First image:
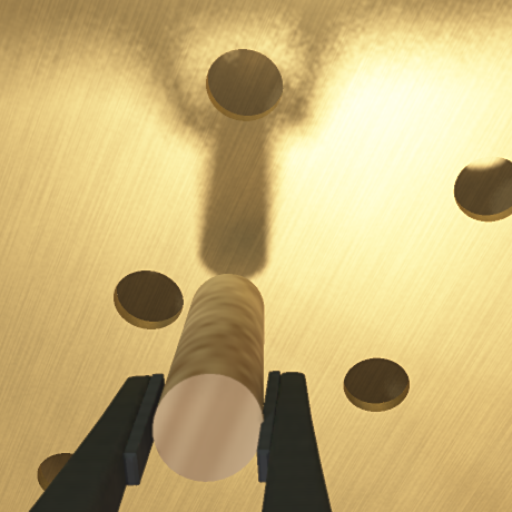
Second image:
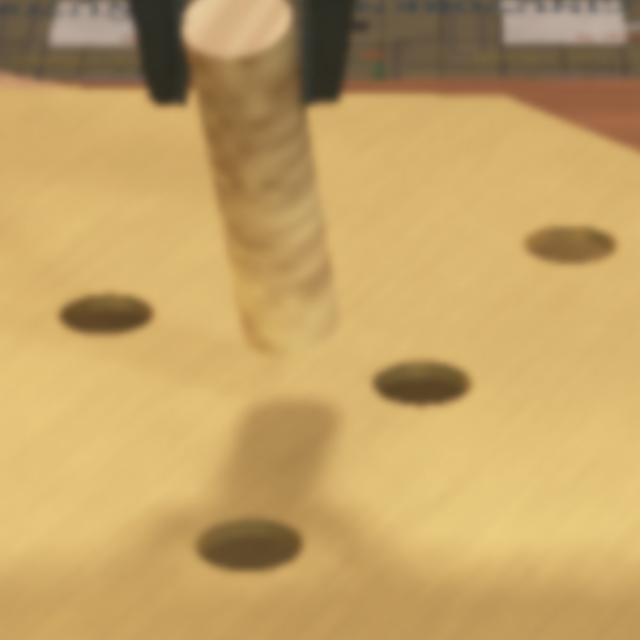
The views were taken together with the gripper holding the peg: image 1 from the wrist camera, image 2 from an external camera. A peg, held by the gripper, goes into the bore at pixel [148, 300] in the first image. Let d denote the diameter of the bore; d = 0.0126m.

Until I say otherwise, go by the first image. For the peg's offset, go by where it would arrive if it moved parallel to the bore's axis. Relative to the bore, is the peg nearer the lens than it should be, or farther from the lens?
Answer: Nearer
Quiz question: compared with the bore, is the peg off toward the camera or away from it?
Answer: Toward it
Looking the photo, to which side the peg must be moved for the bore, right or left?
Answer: Left
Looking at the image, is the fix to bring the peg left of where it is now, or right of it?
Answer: The fix is to bring it left.
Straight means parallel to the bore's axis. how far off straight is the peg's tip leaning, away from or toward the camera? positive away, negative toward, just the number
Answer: +20.2°
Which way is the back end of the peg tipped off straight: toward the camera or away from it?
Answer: The back end is tipped toward the camera.
